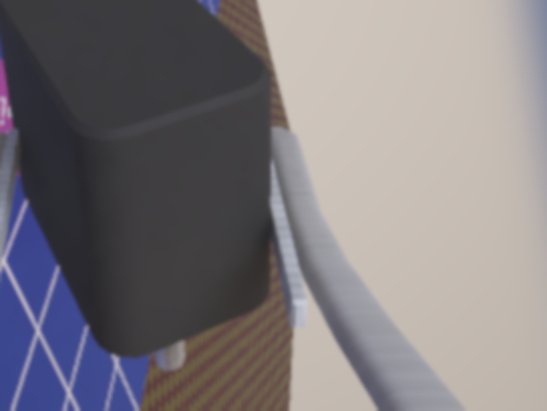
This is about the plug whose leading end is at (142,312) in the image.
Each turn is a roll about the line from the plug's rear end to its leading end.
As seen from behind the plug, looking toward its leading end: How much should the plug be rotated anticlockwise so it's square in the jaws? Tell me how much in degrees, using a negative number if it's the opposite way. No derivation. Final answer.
-23
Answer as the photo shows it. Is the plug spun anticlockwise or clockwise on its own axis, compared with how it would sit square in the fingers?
anticlockwise
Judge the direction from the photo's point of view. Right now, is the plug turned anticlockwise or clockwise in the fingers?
anticlockwise
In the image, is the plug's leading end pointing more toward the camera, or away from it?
away
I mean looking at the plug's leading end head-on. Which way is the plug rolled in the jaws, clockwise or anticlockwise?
clockwise
